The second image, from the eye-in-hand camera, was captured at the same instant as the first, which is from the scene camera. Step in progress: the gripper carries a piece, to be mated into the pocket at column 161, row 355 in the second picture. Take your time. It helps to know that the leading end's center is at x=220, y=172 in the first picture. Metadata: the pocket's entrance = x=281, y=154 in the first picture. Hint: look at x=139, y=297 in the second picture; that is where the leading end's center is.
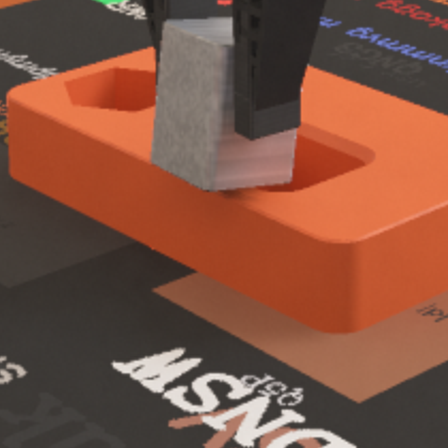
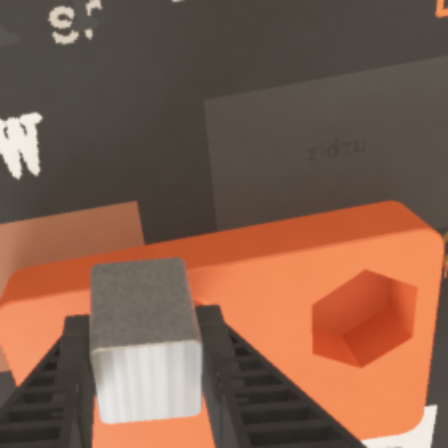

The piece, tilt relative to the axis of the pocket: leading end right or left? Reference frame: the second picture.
Left

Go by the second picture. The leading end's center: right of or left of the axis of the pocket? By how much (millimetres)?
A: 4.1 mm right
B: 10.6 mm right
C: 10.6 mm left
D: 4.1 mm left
D

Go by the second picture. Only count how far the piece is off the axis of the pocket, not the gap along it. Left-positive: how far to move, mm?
-4.1 mm

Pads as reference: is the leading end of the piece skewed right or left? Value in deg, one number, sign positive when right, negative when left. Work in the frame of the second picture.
-1

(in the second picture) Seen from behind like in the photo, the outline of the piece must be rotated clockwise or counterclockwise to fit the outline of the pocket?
counterclockwise

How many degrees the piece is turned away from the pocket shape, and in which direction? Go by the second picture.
7° clockwise

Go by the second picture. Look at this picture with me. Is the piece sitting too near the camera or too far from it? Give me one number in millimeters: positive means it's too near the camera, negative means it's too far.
+17.3 mm

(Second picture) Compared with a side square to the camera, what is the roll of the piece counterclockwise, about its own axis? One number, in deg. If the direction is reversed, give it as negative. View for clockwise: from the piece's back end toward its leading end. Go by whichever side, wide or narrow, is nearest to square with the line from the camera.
-1

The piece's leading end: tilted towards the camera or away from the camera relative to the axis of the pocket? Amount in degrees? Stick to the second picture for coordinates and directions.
Towards, 9 deg
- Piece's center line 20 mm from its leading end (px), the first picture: x=231, y=69
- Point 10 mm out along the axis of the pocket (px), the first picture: x=282, y=106
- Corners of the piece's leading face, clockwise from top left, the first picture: x=145, y=161, x=232, y=152, x=295, y=183, x=206, y=193
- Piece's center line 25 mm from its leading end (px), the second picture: x=148, y=376
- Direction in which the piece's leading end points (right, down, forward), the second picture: [-0.08, -0.67, 0.74]
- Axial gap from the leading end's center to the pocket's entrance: 1.9 mm
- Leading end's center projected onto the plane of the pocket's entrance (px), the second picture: x=139, y=293
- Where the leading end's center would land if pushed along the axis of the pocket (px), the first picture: x=220, y=181
